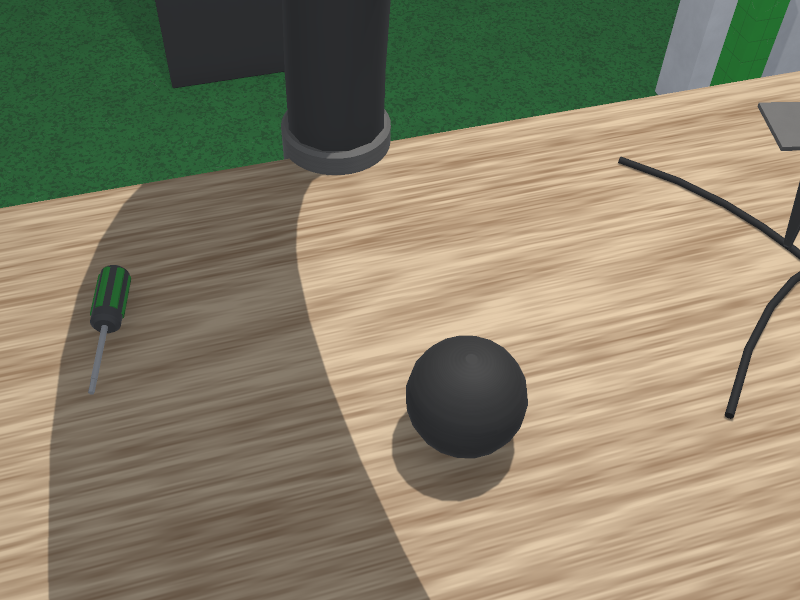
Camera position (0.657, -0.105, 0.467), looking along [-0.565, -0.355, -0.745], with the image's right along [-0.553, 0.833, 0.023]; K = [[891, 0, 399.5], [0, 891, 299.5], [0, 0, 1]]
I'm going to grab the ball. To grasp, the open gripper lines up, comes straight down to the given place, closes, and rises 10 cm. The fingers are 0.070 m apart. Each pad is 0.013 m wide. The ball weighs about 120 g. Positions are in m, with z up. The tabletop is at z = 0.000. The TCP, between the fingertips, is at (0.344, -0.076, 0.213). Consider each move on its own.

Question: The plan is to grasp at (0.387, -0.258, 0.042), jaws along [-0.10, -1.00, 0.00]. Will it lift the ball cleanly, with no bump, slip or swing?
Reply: No.

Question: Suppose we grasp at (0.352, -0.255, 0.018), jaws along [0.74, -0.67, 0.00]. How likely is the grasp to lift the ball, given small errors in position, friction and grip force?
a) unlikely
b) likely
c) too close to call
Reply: c
